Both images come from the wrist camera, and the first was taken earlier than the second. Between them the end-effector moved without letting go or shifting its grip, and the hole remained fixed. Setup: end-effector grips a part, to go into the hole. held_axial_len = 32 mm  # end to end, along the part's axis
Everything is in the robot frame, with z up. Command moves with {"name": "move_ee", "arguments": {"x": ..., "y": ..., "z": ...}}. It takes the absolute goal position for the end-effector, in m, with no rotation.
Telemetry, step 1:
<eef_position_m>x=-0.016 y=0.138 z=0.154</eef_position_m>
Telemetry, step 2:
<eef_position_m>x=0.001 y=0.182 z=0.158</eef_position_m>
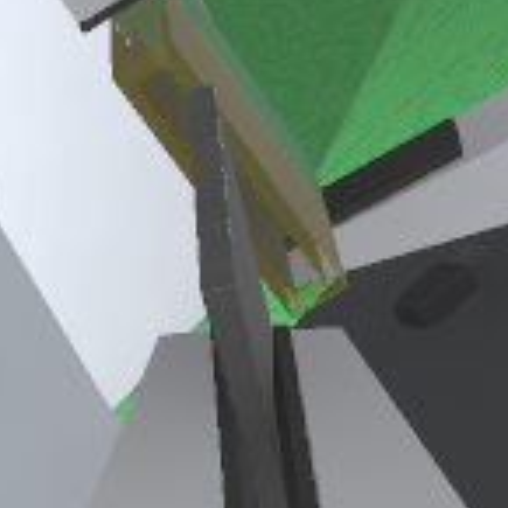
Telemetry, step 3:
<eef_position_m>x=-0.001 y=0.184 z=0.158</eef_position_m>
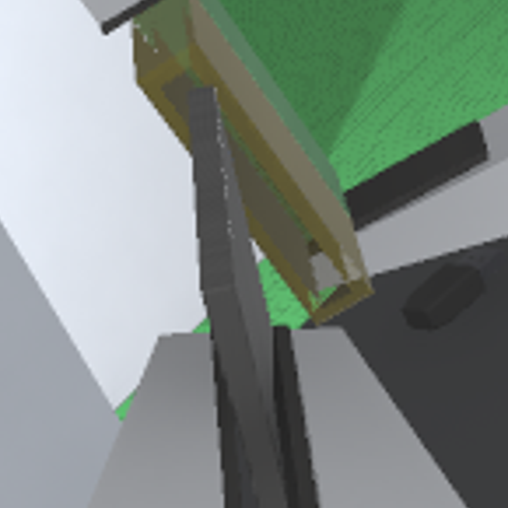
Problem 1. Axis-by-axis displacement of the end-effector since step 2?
x=-0.002 y=0.002 z=0.000
